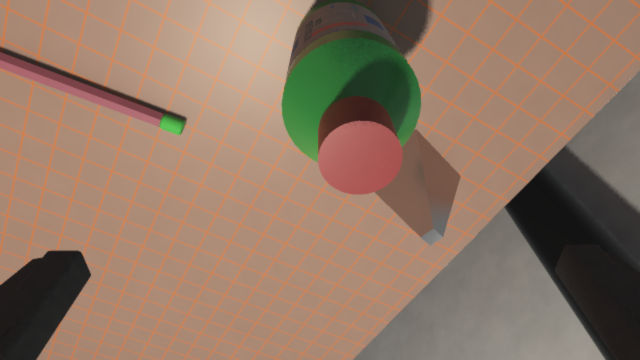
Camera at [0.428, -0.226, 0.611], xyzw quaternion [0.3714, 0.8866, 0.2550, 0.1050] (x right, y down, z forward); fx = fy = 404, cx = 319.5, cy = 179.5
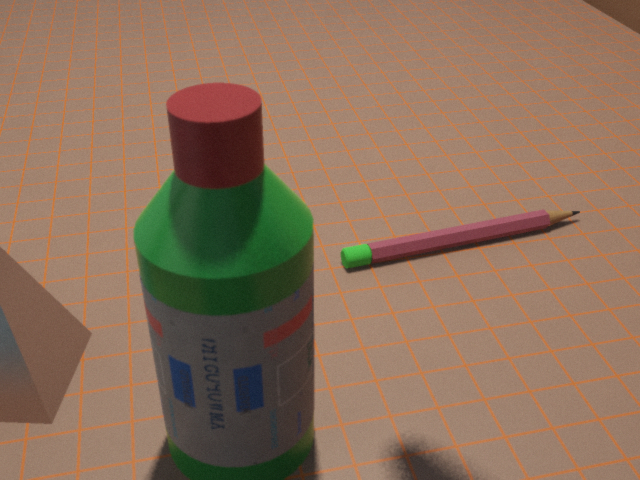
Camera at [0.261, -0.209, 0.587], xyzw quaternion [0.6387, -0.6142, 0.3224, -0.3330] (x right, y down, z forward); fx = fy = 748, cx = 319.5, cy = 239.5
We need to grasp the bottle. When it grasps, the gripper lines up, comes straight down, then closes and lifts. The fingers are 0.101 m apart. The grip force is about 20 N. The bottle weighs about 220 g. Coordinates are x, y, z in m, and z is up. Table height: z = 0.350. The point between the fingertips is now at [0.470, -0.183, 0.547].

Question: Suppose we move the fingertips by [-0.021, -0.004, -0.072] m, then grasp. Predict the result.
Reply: The fingers miss it, and close on air.

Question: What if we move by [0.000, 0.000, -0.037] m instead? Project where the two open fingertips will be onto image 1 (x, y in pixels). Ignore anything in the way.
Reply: [148, 174] and [494, 170]

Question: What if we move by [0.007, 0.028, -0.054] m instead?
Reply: [222, 207] and [501, 204]

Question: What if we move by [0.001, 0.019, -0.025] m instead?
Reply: [188, 236] and [541, 233]

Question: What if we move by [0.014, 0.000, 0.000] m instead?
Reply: [57, 295] and [500, 290]

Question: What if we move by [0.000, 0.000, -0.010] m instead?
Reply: [107, 233] and [537, 228]
